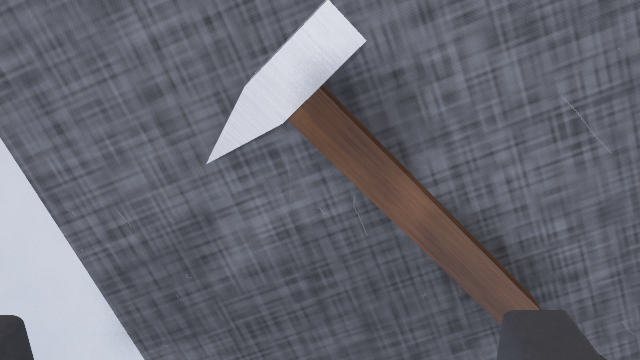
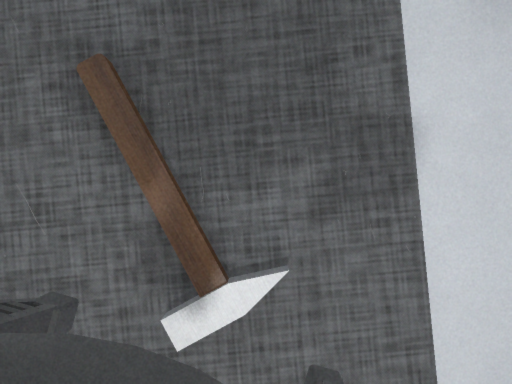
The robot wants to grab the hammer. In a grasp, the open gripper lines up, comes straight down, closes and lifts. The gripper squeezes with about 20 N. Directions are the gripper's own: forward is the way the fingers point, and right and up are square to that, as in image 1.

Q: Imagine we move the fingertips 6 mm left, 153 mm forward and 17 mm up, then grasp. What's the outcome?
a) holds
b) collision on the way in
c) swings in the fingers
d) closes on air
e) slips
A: a
